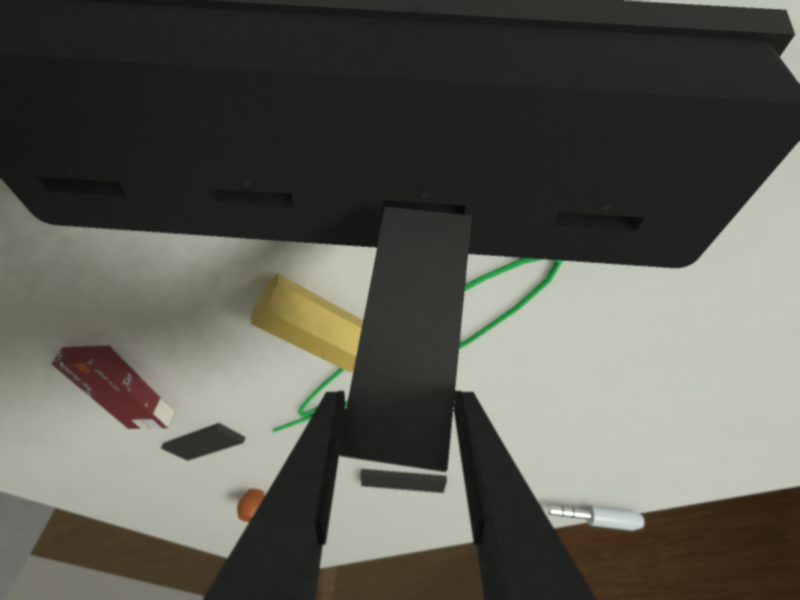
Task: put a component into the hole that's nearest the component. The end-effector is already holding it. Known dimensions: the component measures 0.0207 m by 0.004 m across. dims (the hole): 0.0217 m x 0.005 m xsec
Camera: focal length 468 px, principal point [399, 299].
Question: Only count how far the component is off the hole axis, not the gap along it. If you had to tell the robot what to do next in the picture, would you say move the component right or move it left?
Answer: I'd say move it left.

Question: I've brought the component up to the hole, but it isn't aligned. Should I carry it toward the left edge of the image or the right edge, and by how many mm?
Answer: The left edge, 1.2 mm

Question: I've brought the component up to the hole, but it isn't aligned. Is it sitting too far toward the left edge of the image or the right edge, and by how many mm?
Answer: The right edge, 1.2 mm

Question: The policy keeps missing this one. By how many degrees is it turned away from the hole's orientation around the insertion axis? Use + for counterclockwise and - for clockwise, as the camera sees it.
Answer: 2°

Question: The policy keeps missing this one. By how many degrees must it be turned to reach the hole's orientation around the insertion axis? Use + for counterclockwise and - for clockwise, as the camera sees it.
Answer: -2°

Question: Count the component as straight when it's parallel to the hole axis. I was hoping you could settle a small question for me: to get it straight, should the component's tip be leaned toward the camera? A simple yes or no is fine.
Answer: No

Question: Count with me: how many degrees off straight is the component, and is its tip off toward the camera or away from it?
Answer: 9 degrees, toward the camera.

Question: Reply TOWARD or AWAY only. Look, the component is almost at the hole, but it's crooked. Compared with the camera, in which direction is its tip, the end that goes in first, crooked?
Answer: TOWARD

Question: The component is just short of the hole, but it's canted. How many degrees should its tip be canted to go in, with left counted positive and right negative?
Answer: +4°

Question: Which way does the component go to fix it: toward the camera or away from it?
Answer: Away from the camera, 5.4 mm.
